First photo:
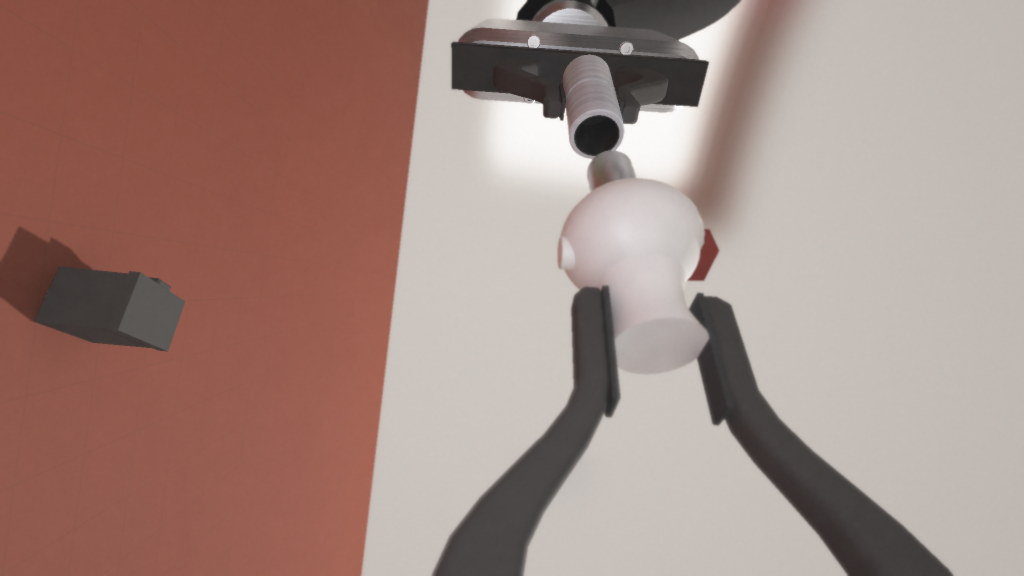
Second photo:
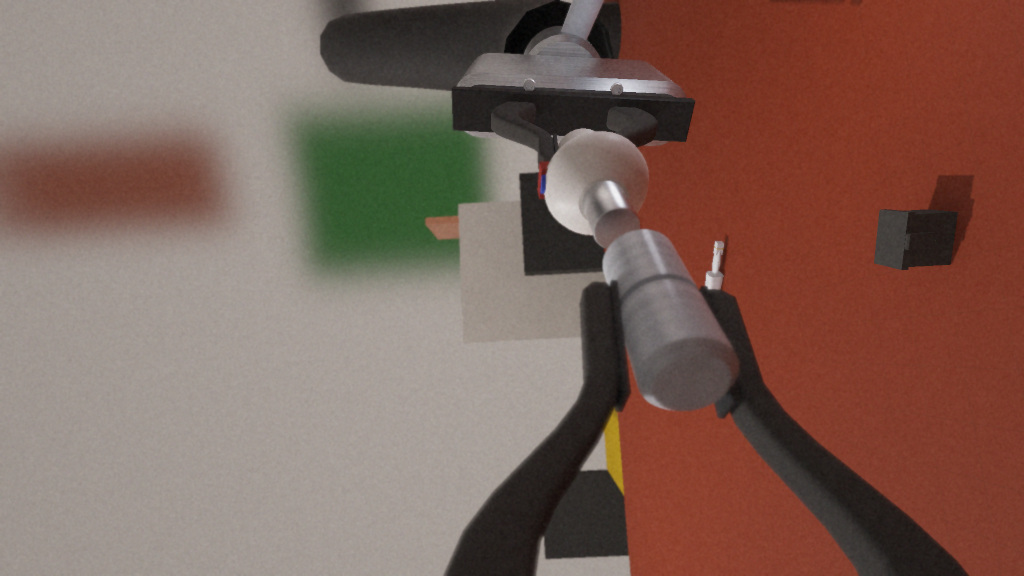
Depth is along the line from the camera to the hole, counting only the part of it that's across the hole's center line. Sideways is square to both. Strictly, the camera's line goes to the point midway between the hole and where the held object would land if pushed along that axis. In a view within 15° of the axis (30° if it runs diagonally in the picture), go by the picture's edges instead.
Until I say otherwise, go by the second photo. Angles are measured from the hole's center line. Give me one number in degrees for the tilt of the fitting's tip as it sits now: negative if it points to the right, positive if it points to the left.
-2.0°

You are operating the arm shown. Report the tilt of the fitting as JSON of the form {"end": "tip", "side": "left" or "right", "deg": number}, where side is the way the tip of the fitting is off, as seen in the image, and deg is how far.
{"end": "tip", "side": "right", "deg": 2.0}

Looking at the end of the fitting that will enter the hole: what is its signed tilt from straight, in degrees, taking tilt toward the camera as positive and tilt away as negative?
-1.6°

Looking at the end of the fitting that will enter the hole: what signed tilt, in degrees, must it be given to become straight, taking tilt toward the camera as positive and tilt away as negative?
1.6°

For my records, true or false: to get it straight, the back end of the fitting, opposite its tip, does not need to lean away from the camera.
False

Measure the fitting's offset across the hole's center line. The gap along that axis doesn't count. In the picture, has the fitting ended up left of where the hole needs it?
Yes
